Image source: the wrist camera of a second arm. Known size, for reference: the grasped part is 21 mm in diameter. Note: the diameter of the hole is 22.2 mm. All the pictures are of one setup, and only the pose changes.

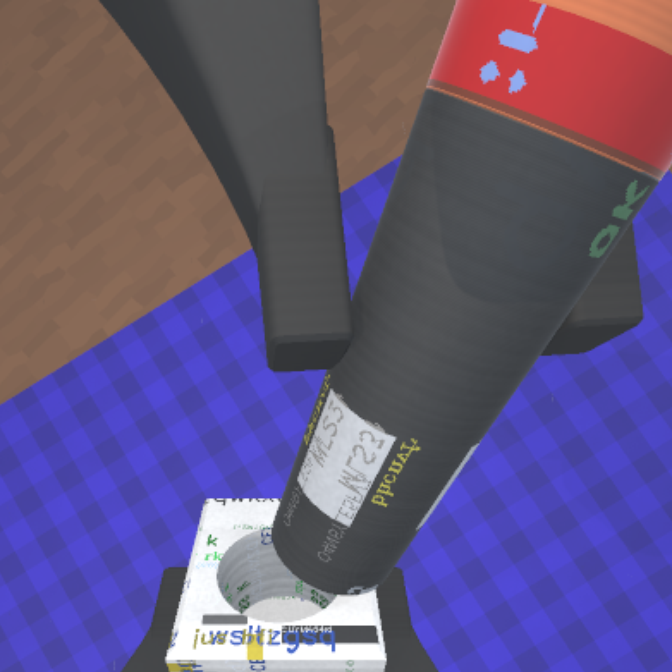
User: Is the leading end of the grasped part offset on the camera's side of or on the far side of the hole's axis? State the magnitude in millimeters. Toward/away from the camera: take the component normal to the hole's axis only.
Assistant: far side, 0.8 mm

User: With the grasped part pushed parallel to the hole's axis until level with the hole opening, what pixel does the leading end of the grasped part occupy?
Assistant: [330, 567]

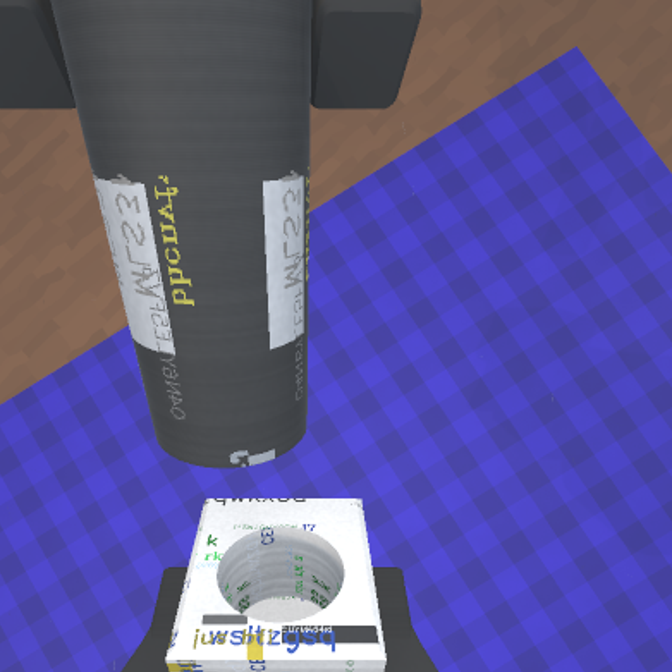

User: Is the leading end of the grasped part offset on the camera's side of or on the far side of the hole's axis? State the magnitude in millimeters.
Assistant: far side, 3.7 mm

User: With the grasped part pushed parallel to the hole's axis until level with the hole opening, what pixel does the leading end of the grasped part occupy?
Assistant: [247, 557]

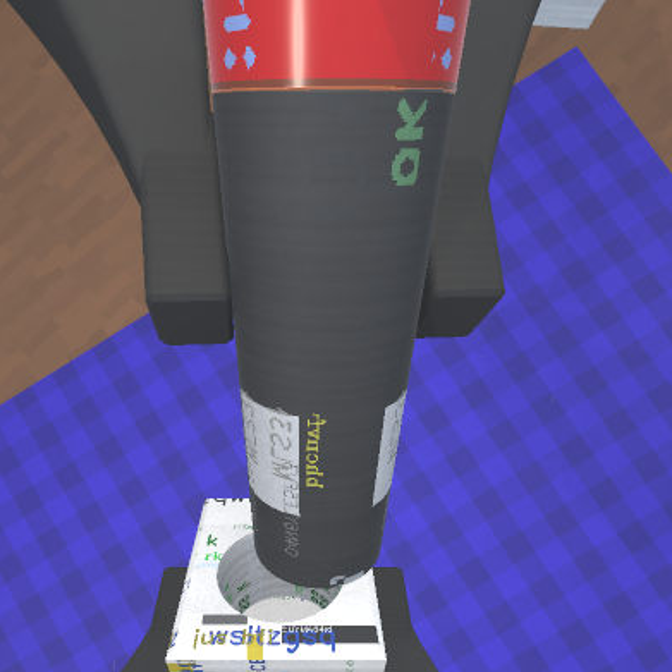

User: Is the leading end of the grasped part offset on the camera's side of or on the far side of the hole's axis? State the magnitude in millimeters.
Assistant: far side, 0.9 mm

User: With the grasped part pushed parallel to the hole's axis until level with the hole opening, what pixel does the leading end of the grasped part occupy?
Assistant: [316, 565]

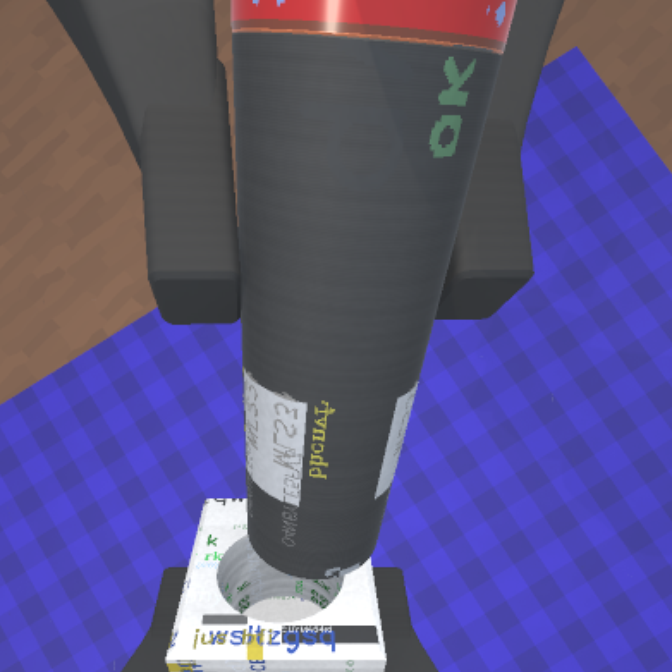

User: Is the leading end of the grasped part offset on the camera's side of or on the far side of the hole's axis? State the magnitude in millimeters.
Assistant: far side, 0.6 mm

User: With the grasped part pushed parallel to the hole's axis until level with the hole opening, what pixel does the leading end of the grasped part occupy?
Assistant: [311, 567]

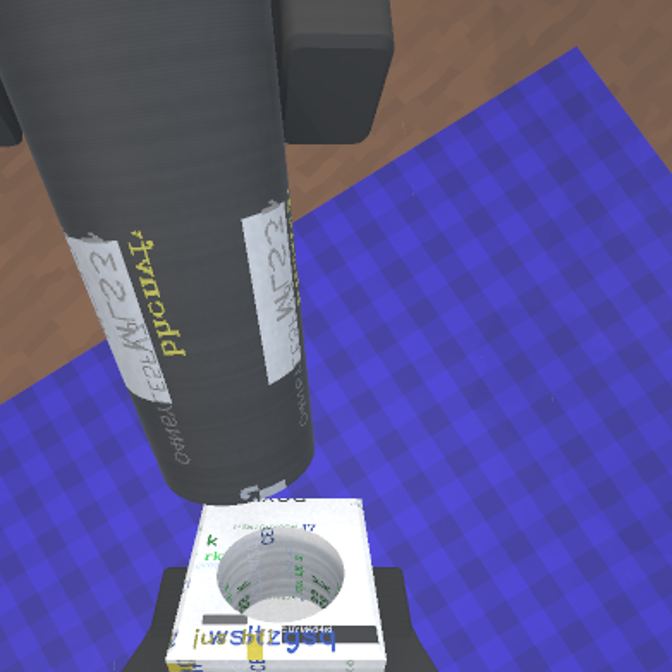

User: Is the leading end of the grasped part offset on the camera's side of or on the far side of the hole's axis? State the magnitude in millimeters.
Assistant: camera's side, 0.5 mm

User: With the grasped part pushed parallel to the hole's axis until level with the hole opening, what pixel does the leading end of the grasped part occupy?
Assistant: [251, 574]

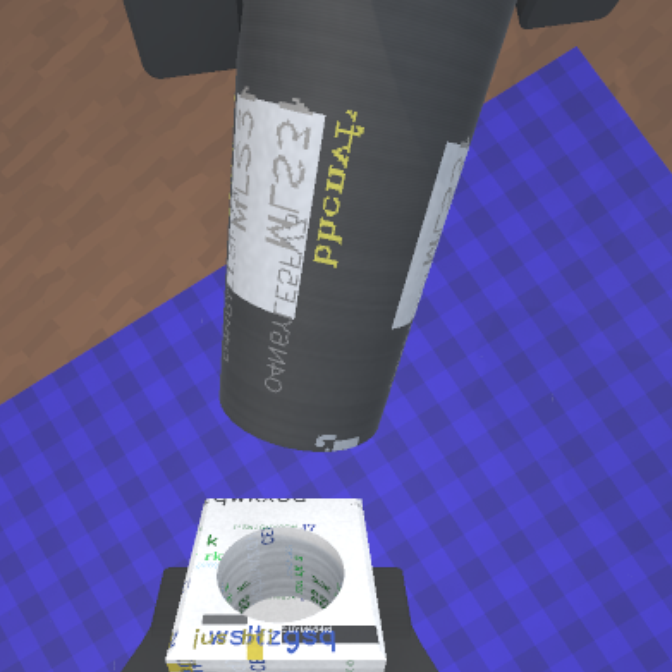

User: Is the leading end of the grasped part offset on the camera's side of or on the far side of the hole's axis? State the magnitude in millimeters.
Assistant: far side, 0.5 mm

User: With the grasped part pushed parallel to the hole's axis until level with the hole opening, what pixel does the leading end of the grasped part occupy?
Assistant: [300, 567]

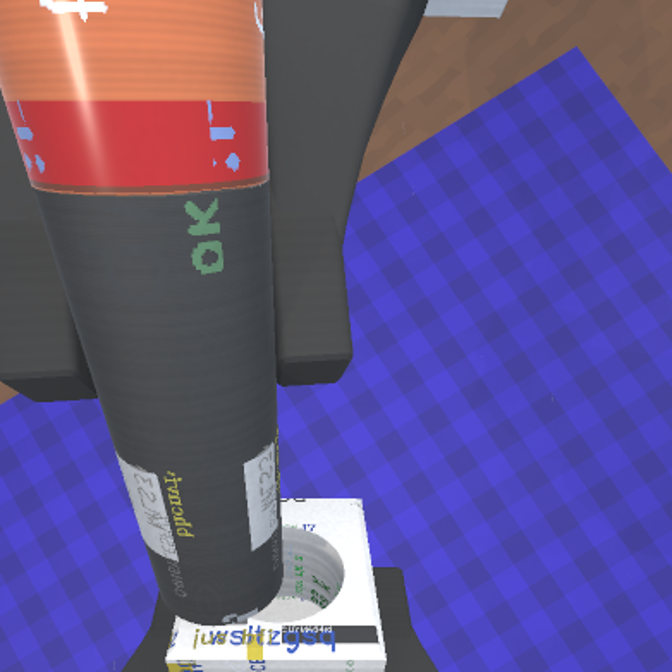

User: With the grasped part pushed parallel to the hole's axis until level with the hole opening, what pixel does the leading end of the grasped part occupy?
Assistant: [222, 576]

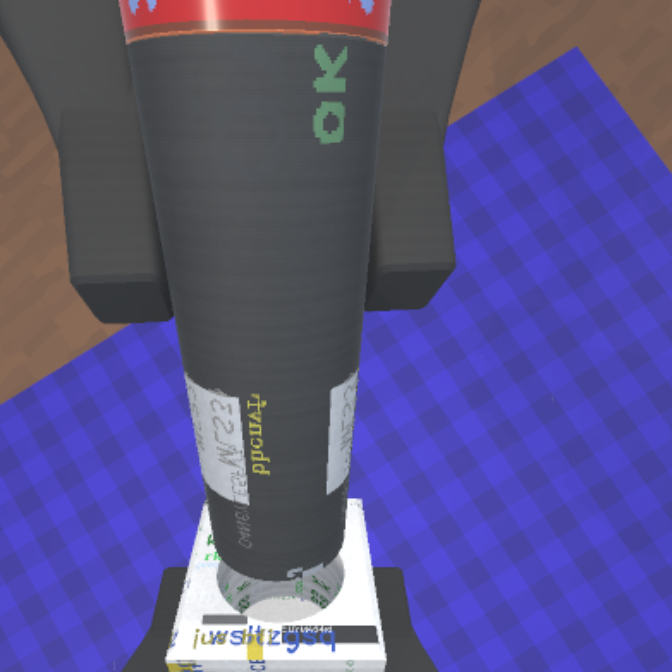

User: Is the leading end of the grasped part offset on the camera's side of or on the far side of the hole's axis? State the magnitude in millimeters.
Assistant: 0.0 mm

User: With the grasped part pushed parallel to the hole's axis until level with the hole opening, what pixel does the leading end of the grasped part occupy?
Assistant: [280, 569]
